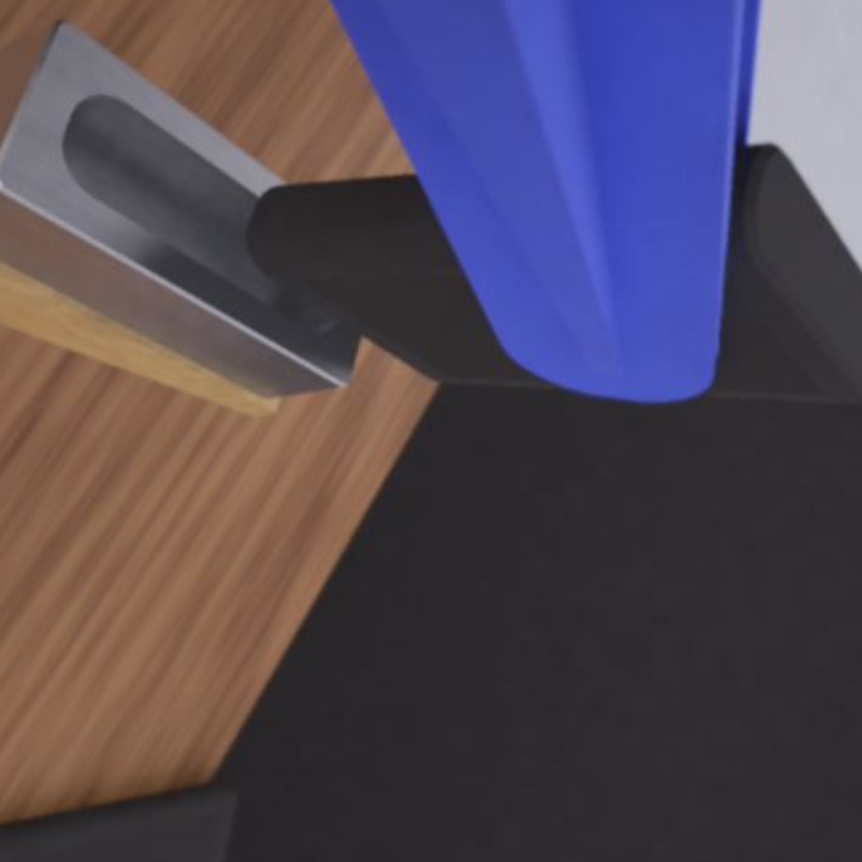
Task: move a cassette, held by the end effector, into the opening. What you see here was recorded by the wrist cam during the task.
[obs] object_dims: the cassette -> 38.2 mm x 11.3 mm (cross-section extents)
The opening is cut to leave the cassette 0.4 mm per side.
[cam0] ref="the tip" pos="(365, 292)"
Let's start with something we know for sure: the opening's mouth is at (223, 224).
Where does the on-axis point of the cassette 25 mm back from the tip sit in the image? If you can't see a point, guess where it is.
(516, 290)

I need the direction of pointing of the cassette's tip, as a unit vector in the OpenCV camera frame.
[-0.86, -0.06, 0.51]

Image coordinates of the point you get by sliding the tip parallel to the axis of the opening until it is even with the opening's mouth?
(340, 297)

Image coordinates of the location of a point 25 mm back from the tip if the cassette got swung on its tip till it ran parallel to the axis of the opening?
(523, 258)

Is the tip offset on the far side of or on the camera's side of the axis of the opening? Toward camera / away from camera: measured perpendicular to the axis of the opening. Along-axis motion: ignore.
Far side

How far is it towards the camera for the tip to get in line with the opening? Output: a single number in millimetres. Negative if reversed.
14.4

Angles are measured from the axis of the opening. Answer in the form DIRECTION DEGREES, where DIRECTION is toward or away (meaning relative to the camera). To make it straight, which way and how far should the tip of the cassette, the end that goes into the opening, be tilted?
toward 6

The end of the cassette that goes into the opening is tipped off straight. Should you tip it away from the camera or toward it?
toward

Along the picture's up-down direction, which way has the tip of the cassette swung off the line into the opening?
Upward
